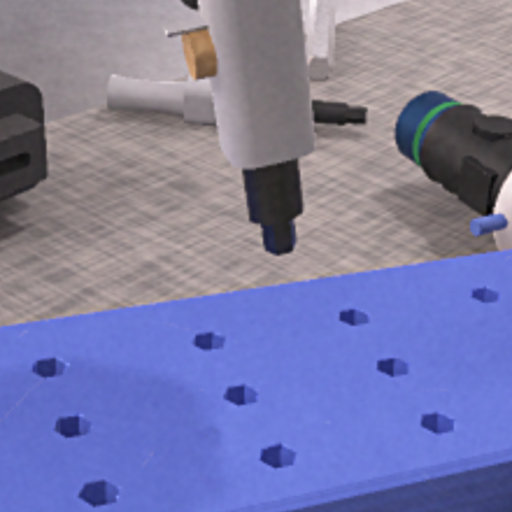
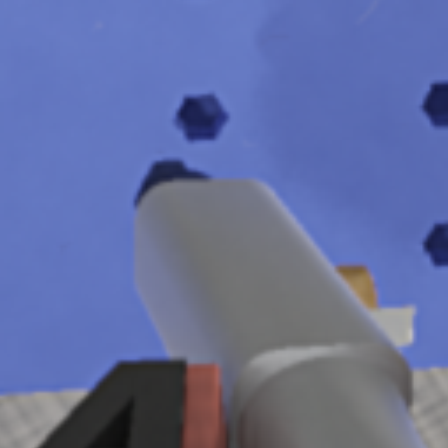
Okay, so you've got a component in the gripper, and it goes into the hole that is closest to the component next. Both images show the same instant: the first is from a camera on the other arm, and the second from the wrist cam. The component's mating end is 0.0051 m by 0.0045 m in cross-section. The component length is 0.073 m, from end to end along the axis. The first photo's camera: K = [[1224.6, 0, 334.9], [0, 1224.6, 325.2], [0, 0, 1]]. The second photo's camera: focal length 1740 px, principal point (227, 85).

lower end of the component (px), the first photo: (280, 247)
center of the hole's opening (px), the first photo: (241, 394)
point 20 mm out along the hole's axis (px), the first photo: (245, 287)
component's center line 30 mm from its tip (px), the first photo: (256, 58)
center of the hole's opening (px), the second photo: (200, 118)
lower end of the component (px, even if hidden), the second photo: (166, 180)
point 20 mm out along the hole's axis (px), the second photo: (211, 174)
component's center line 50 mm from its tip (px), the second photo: (315, 416)
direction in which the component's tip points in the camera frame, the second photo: [-0.23, -0.27, 0.94]
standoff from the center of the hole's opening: 27 mm
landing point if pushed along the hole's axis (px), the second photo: (158, 103)
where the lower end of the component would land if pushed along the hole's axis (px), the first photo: (272, 396)

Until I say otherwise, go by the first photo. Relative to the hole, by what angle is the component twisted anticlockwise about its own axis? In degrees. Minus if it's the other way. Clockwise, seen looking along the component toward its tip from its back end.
-4

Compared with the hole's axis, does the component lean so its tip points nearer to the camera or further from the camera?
further

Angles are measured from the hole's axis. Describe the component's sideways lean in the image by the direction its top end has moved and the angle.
Left, 9°

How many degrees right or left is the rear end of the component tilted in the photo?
9° left.

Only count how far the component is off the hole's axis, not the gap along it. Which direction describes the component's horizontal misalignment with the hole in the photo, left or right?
Right

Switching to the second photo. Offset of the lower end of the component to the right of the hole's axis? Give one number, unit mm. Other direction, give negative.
-4

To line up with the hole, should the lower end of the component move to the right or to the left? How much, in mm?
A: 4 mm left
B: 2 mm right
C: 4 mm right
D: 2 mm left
C

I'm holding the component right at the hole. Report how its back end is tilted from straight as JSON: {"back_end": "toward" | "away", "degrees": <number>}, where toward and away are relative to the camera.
{"back_end": "away", "degrees": 2}

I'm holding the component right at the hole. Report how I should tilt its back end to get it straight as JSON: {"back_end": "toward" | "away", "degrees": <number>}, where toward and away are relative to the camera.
{"back_end": "toward", "degrees": 2}
